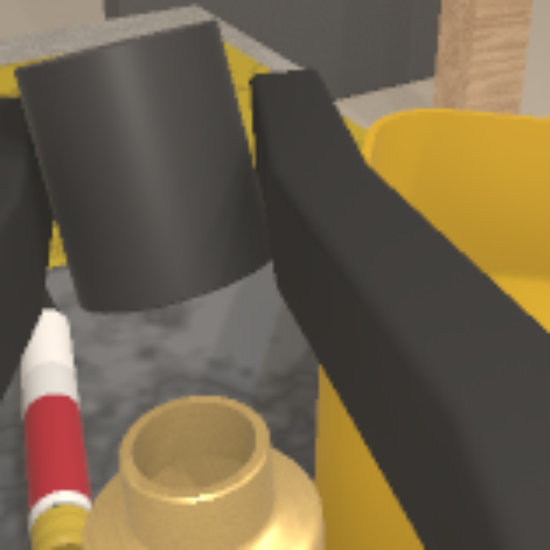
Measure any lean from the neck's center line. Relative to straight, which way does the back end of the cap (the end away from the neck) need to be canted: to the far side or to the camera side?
Camera side

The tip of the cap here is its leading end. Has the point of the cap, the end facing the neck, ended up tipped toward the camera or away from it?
Toward the camera

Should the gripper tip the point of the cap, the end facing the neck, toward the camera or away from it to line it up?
Away from it

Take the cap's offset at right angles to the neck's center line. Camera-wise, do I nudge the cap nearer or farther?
nearer

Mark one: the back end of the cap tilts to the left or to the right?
left
